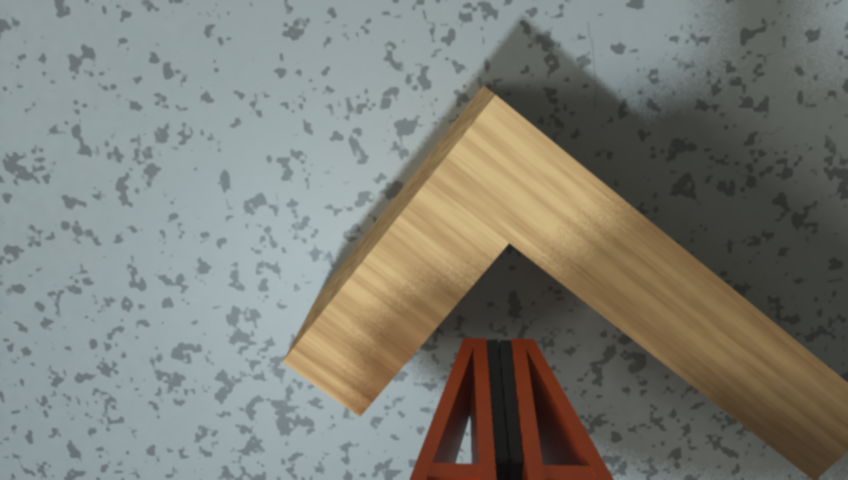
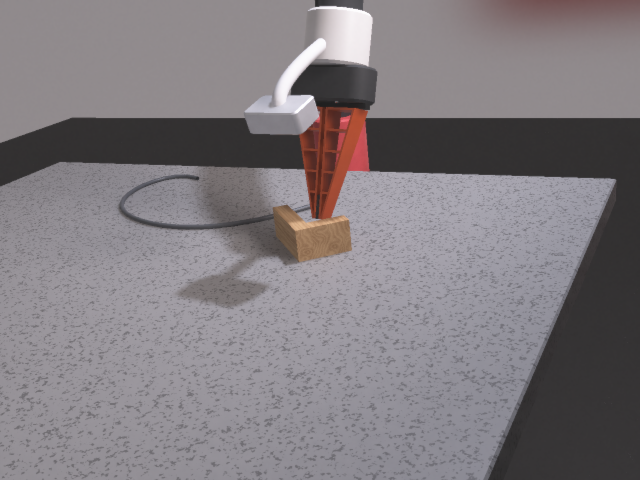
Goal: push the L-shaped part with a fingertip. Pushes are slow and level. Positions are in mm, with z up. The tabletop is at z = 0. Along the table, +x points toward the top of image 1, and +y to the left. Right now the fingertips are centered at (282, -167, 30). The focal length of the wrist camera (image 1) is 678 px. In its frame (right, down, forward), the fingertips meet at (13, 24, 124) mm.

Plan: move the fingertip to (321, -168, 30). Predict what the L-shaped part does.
It slides, and turns clockwise by about 25° (seen from above).

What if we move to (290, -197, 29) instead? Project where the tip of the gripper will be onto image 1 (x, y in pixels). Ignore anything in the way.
(662, 329)
